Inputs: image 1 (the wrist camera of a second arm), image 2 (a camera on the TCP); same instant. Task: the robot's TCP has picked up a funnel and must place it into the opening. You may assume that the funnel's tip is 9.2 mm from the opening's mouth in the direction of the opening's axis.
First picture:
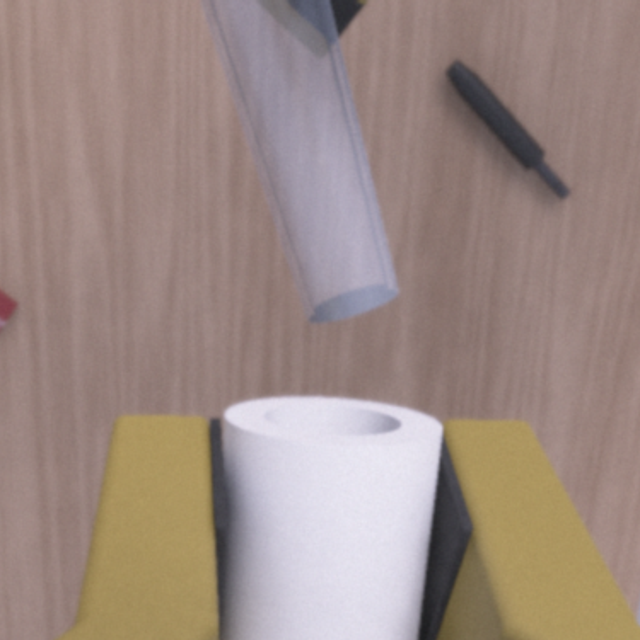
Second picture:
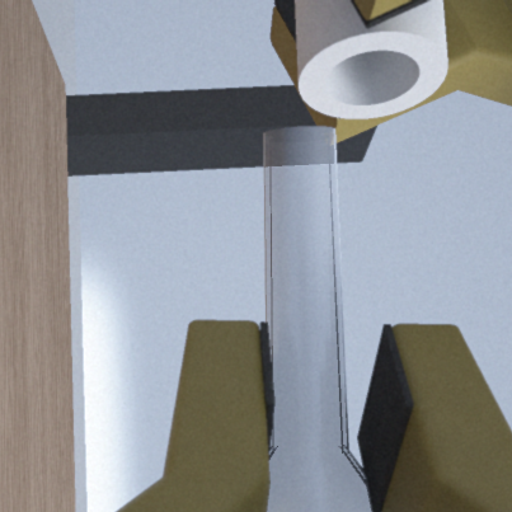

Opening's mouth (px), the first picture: (332, 419)
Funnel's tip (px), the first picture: (352, 306)
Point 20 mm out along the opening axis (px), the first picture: (351, 190)
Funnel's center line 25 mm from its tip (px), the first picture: (277, 42)
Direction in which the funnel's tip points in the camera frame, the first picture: [0.33, 0.88, 0.34]
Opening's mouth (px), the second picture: (371, 79)
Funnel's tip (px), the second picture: (299, 131)
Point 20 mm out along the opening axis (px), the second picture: (380, 219)
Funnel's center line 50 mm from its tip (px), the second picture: (309, 499)
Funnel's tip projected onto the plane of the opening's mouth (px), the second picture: (296, 66)
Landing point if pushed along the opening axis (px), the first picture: (344, 397)

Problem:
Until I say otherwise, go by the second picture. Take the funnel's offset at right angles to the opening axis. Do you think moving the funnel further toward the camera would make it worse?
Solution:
Yes

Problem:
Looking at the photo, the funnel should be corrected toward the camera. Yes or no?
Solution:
No

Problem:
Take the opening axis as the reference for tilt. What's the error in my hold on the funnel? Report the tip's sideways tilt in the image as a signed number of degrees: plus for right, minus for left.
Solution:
2°

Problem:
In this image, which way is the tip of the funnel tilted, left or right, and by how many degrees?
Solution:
Right, 2 degrees

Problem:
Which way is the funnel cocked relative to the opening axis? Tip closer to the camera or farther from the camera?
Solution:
Closer

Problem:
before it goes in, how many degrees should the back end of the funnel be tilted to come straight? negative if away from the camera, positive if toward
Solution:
+21°
